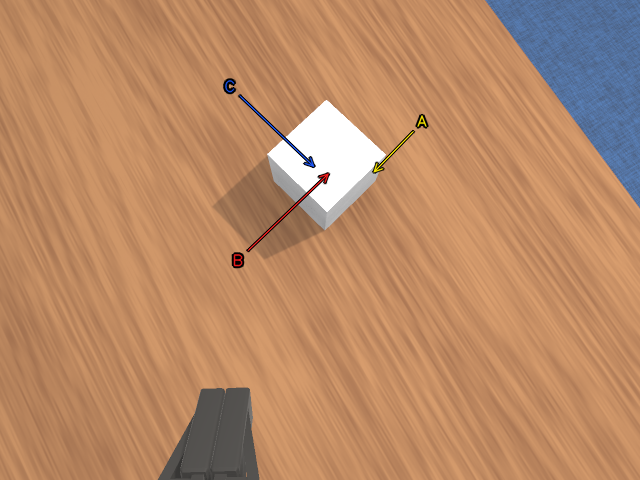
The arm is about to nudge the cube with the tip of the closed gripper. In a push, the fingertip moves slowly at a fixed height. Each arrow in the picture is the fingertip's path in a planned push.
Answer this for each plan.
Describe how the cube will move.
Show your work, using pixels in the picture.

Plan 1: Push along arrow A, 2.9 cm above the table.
Center of mass: (325, 168)
Path: (413, 131) to (374, 171)
Looking along the push, its line passes 2.2 cm left of the center of mass.
Pushing on the left turns it clockwise.
Answer: It slides, and turns clockwise by about 25° (seen from above).
